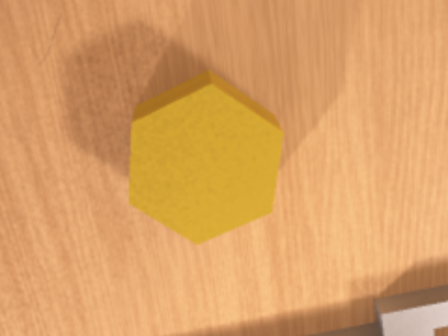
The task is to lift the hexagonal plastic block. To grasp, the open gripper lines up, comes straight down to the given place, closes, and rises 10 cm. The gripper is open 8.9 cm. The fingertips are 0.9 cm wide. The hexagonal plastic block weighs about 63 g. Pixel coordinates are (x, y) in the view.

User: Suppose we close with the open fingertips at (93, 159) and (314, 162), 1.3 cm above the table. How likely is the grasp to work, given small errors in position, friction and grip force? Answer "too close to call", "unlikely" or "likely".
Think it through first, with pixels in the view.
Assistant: Way in: clear.
The fingers overlap it by 1.1 cm from their tips.
Width at the pads: 5.7 cm
Once gripped, the pads press on it head-on.
Weight: about 63 g
Center of mass: (202, 158), 0.0 cm horizontally from the middle of where it's gripped
The pads can hold that.
Answer: likely
